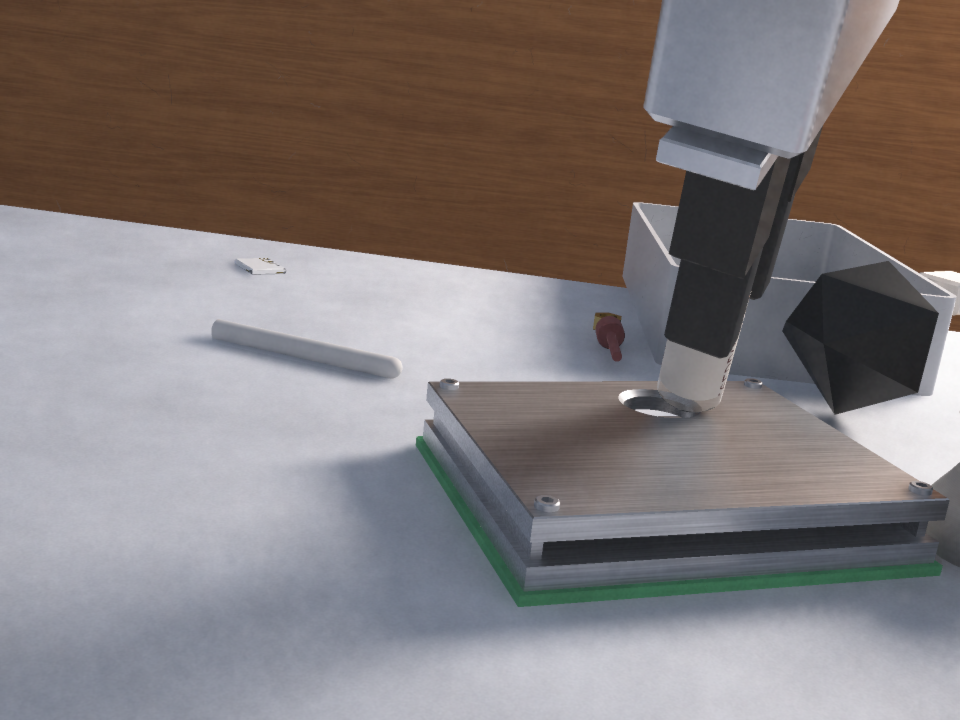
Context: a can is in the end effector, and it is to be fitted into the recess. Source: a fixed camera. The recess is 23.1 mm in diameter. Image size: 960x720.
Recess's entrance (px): (659, 403)
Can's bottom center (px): (688, 395)
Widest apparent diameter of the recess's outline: 72 px
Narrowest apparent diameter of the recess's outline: 22 px
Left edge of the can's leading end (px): (662, 389)
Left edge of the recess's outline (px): (624, 397)
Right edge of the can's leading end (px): (714, 400)
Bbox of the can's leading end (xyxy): [662, 378, 714, 412]
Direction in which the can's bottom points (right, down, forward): [-0.07, 0.78, 0.62]
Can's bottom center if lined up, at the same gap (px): (661, 393)
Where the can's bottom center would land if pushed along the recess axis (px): (686, 404)

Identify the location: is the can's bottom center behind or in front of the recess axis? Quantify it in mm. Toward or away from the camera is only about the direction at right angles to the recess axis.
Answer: 3.0 mm behind

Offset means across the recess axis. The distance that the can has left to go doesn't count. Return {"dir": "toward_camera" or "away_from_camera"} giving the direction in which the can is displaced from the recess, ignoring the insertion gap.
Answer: {"dir": "away_from_camera"}

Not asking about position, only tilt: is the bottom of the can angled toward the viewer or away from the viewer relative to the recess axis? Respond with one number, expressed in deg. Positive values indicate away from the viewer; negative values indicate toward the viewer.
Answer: 21

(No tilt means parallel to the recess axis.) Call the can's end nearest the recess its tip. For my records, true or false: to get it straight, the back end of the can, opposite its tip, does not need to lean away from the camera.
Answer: False

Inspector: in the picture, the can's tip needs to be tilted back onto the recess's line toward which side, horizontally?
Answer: Right

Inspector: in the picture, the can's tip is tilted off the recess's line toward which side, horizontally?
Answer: Left
